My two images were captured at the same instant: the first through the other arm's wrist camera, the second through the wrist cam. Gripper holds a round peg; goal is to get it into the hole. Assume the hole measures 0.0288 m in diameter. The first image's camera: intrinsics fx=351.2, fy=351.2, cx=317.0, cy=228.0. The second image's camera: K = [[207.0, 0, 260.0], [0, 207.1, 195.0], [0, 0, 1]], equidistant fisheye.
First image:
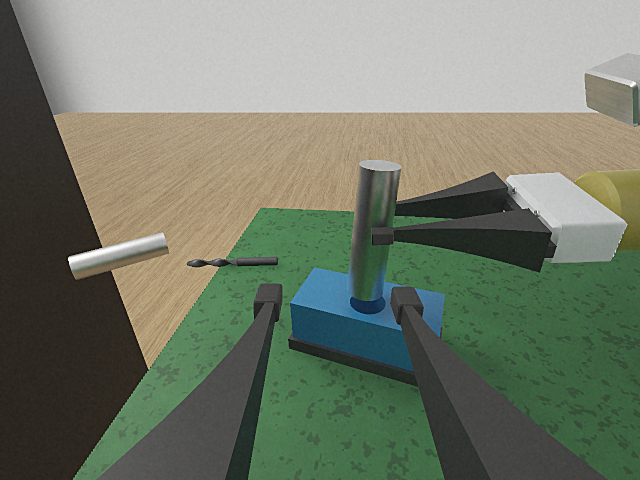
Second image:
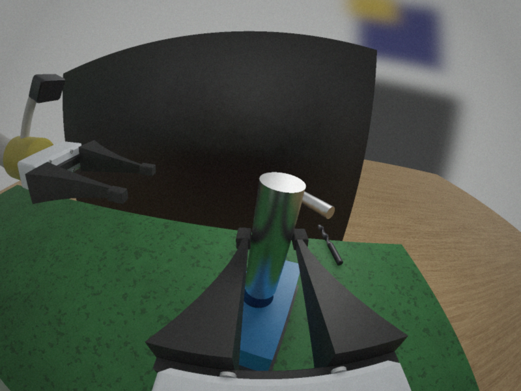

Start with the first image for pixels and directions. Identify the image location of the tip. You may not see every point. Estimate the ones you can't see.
x=364, y=290

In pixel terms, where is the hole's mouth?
x=367, y=302

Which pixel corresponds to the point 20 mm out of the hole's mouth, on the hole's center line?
x=368, y=282

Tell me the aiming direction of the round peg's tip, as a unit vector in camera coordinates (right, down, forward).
[-0.04, 0.90, 0.43]

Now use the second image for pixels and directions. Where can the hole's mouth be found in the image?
x=257, y=295

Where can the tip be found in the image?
x=260, y=286

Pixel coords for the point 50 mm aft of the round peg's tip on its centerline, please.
x=269, y=245

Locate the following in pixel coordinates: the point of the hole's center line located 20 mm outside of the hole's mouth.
x=259, y=281

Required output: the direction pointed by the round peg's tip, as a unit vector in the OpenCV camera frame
[-0.13, 0.88, 0.46]

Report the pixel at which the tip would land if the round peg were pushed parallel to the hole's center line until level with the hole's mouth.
x=259, y=293

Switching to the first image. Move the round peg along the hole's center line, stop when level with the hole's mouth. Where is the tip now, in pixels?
x=364, y=300

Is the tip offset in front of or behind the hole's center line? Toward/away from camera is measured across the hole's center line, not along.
Behind

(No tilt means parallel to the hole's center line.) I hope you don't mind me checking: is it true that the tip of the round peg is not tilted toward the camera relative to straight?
No

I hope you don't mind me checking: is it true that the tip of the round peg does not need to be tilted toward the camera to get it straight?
Yes

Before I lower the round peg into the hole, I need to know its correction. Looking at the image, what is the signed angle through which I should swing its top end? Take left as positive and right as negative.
4°

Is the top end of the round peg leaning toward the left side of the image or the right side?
Right side

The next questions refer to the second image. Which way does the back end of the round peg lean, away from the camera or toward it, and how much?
Toward the camera, 4 degrees.

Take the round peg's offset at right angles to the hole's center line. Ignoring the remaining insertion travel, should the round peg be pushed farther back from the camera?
No.
